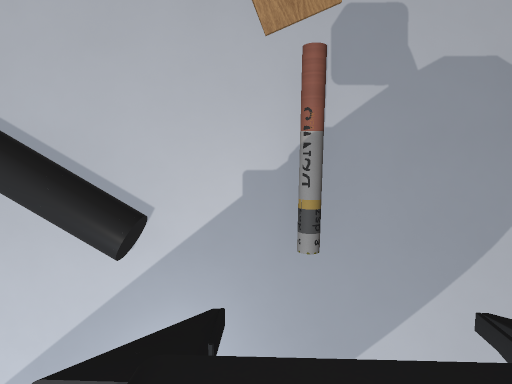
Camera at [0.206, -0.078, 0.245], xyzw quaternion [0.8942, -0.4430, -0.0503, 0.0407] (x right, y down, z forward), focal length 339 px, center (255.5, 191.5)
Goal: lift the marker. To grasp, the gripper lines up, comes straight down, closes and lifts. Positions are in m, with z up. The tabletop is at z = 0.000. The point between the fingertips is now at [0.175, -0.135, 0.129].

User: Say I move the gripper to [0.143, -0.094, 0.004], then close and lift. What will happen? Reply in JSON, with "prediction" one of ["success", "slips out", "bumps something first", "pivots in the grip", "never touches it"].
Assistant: {"prediction": "bumps something first"}
